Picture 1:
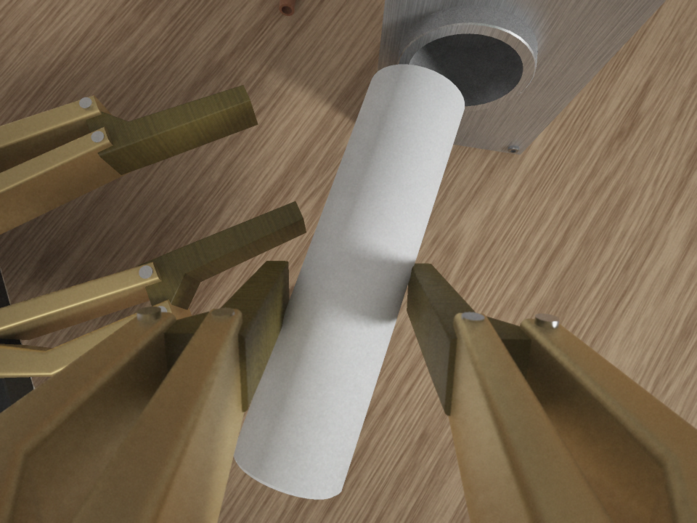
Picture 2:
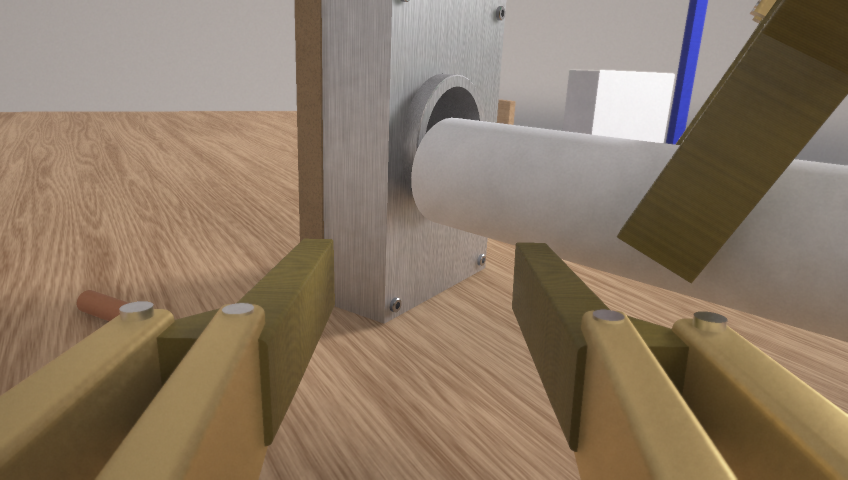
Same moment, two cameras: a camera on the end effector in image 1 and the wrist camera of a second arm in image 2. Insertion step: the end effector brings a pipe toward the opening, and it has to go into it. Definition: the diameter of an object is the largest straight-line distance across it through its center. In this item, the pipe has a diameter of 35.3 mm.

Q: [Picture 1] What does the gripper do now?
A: Swing the pipe's tail end 10 degrees to the right, pivoting on its tip. Shift the pipe 15.1 mm to the right and 5.8 mm toward the viewer. Then push it straight in.

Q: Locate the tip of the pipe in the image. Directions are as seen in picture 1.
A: (416, 98)

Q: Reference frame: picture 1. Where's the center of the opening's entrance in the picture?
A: (463, 74)

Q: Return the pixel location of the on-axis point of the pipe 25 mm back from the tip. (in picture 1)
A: (395, 159)

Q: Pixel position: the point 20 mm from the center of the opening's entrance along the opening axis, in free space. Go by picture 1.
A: (456, 127)

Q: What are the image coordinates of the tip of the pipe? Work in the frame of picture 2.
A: (448, 171)

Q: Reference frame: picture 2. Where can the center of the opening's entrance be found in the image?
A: (454, 142)

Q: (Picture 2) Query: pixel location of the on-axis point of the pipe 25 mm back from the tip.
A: (509, 184)

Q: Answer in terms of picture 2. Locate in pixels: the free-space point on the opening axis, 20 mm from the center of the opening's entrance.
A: (505, 148)

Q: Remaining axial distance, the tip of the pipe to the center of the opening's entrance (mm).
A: 6.9 mm

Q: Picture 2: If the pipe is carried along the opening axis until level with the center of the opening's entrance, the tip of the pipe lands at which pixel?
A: (431, 168)

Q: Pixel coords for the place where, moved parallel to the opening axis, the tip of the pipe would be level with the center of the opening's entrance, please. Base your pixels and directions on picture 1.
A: (418, 82)

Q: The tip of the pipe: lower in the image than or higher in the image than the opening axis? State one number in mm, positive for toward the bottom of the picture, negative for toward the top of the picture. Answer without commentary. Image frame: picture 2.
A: 10.1
